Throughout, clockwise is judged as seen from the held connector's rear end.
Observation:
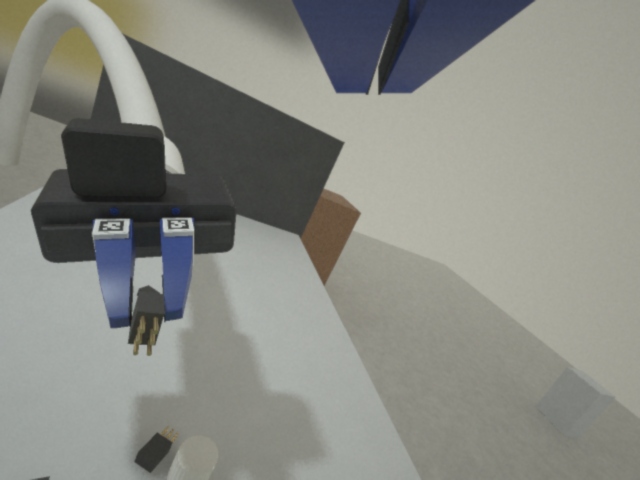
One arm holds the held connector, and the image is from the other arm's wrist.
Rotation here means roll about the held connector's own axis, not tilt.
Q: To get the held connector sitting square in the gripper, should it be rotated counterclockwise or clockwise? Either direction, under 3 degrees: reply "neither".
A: Clockwise
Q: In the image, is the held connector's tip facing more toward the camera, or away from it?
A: Toward
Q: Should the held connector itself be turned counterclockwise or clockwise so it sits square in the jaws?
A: Clockwise
